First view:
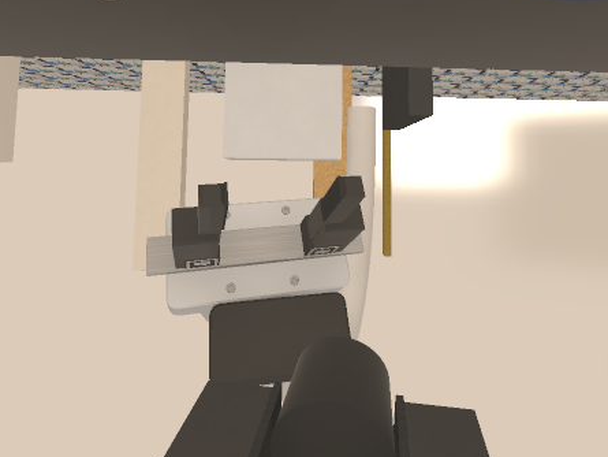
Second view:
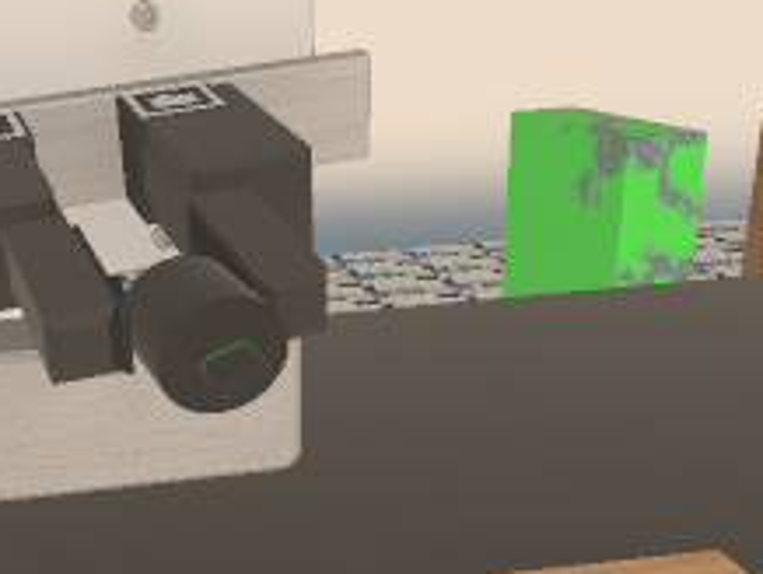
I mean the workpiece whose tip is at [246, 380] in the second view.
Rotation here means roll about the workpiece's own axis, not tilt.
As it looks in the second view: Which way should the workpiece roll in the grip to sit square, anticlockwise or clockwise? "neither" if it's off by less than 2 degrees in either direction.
Clockwise
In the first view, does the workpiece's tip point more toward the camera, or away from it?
Away
